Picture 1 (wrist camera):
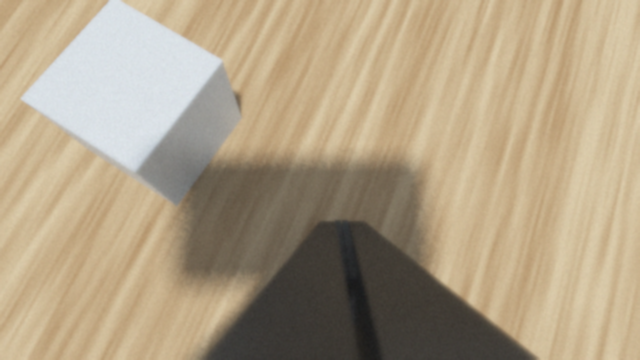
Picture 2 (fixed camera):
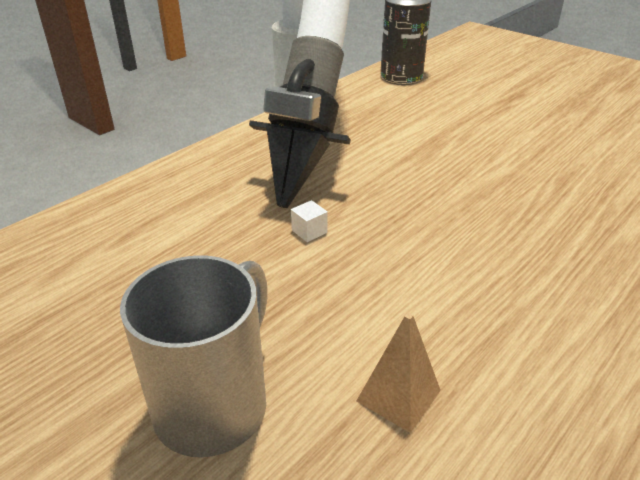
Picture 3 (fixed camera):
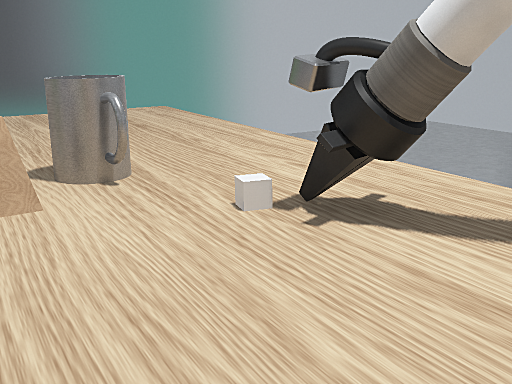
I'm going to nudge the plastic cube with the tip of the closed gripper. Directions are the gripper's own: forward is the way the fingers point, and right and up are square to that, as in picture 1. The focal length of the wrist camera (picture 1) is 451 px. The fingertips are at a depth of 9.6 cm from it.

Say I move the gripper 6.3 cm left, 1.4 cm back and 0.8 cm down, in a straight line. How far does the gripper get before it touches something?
All the way
